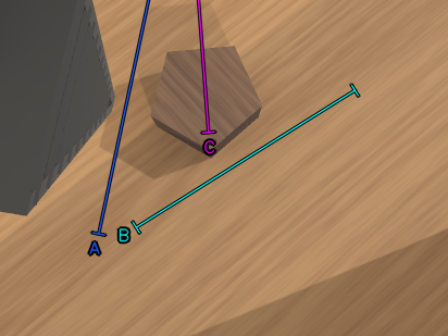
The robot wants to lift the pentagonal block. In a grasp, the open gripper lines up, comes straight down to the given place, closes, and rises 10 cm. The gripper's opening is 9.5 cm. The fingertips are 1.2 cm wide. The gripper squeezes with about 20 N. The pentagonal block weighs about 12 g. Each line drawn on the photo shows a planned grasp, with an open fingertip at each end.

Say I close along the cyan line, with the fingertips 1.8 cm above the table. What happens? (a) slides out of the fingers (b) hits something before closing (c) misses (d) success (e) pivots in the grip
c
